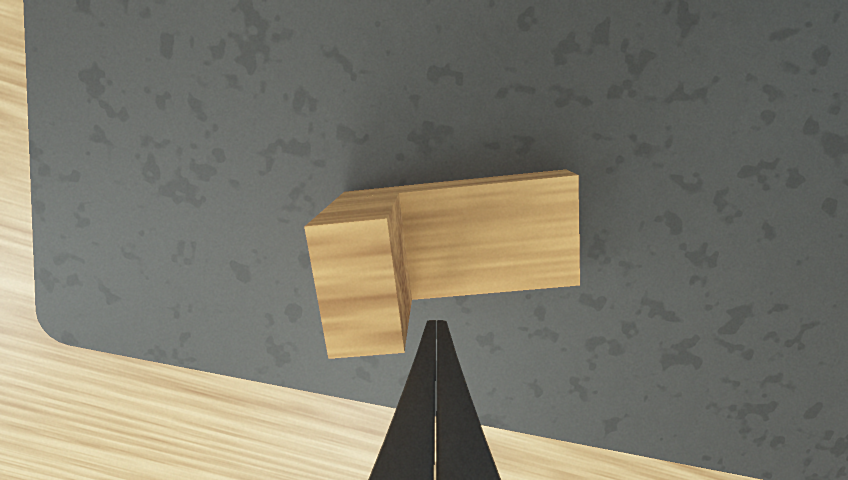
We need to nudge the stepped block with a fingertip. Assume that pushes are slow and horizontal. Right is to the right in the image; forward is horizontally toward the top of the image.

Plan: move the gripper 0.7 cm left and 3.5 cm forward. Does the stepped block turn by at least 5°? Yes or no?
No
